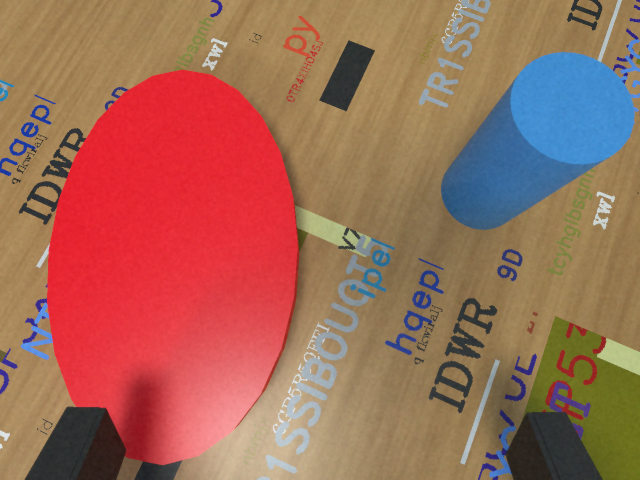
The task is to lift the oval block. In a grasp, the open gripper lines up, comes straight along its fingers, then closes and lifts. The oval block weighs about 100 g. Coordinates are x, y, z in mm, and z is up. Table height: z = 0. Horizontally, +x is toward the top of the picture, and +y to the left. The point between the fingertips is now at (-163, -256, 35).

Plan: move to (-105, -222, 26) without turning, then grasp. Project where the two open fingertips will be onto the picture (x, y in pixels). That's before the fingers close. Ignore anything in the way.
(36, 219) and (372, 223)

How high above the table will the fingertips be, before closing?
26 mm

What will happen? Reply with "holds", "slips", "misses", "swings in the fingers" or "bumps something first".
misses

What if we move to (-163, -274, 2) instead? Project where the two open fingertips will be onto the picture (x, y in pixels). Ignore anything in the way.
(216, 410) and (527, 413)
